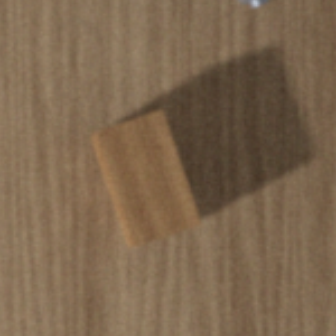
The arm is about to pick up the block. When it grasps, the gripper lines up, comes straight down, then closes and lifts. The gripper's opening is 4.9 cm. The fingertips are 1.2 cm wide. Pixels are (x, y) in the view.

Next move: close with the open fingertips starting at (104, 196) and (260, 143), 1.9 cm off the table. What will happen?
It's held firmly, and lifts cleanly.
